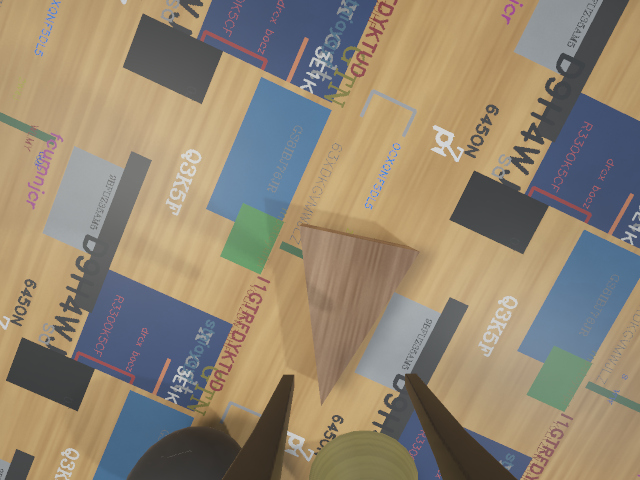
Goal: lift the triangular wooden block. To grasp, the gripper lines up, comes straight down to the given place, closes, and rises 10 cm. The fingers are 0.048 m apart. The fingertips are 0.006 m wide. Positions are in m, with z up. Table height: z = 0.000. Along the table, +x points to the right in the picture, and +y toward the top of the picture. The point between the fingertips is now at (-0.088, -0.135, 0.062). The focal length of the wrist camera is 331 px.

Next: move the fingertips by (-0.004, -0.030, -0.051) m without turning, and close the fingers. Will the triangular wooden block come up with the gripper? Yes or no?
Yes

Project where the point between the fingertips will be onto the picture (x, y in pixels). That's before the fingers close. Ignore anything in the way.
(336, 382)

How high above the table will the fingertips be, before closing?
0.011 m

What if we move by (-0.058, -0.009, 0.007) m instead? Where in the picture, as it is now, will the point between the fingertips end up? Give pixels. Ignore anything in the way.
(210, 407)

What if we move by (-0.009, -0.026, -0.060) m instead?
(327, 368)
